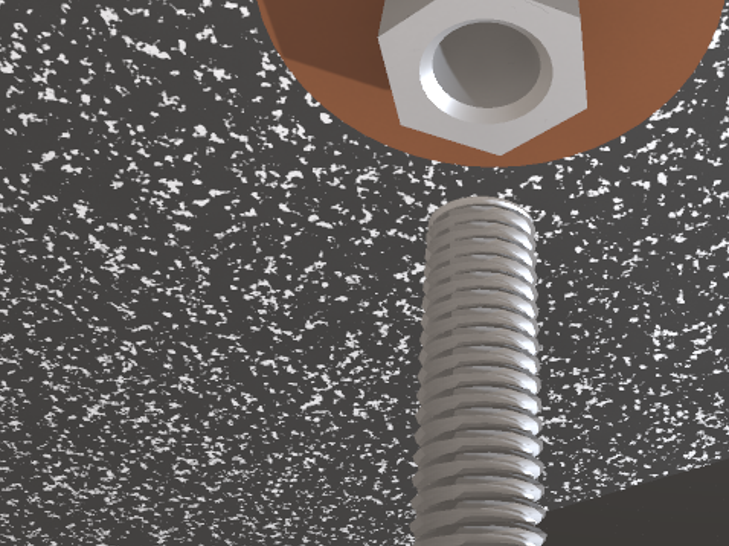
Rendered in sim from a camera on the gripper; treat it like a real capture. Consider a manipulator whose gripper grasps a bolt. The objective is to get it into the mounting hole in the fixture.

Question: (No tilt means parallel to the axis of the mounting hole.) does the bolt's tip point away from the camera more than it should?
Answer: no

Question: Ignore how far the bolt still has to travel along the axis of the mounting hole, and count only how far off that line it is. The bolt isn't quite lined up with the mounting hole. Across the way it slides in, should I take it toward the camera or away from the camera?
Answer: toward
